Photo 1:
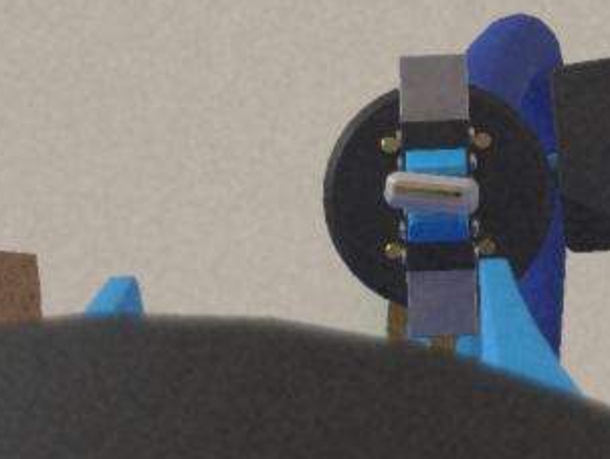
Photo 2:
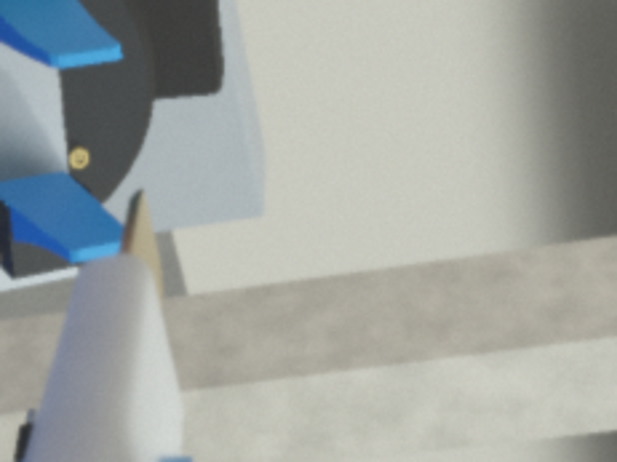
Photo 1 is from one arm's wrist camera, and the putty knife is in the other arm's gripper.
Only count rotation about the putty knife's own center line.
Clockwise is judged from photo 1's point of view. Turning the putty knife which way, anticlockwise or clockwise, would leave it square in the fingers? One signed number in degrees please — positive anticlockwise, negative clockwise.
8.0

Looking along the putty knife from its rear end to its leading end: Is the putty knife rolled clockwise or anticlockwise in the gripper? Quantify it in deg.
8.0° anticlockwise

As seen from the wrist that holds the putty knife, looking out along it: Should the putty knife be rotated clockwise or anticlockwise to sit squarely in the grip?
Clockwise
